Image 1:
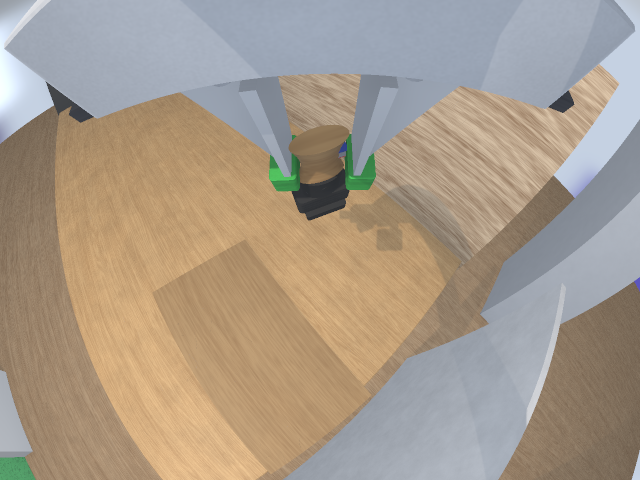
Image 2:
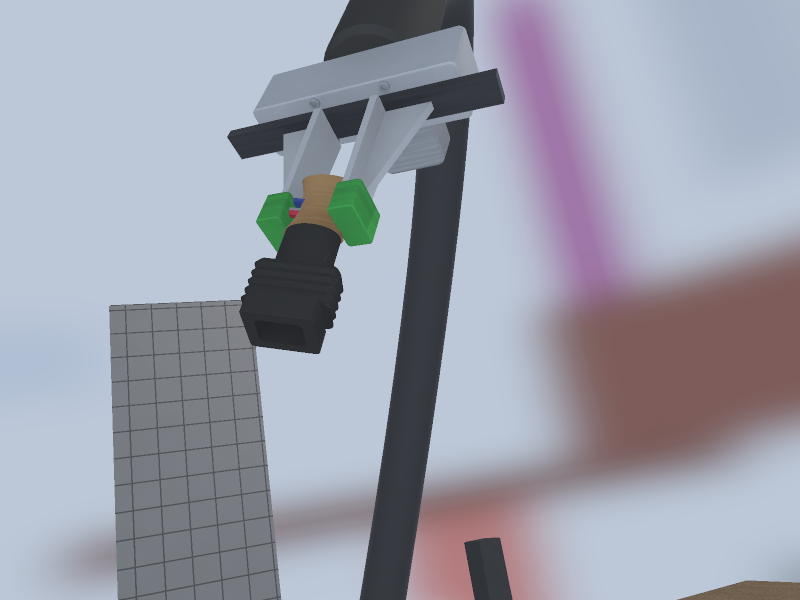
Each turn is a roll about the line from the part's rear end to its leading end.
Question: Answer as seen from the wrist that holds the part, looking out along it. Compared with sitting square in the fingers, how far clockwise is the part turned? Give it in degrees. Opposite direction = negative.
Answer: -20
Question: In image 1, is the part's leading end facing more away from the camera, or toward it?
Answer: Away
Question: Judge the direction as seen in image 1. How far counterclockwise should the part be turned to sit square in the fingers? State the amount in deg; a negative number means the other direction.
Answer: -20
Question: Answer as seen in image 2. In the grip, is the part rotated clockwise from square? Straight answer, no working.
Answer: Yes
